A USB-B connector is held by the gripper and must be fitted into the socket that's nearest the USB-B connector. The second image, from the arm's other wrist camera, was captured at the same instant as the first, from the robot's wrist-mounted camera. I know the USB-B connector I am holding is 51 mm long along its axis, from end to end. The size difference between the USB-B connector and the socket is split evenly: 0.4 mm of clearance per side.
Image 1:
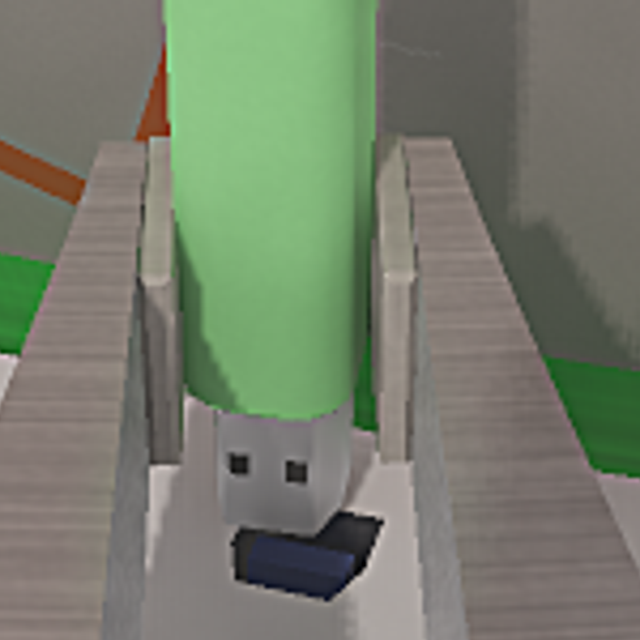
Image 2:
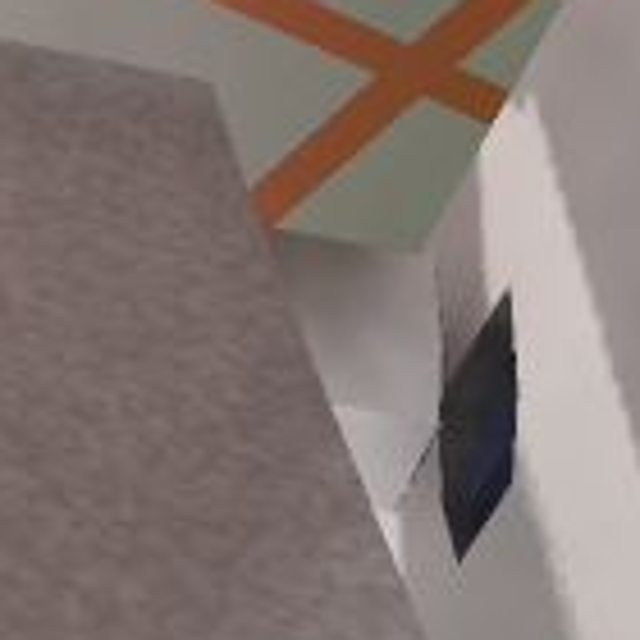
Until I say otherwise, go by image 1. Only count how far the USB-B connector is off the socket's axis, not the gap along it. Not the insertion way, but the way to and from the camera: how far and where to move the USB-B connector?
3.2 mm closer to the camera

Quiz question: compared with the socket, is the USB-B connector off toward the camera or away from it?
Away from it

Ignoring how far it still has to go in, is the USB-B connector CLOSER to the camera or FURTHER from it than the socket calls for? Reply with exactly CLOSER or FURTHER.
FURTHER

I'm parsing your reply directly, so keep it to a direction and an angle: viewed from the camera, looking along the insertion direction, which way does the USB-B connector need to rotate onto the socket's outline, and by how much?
clockwise 6°

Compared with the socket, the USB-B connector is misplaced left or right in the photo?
Left

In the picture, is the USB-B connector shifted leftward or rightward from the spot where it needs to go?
It's shifted leftward.
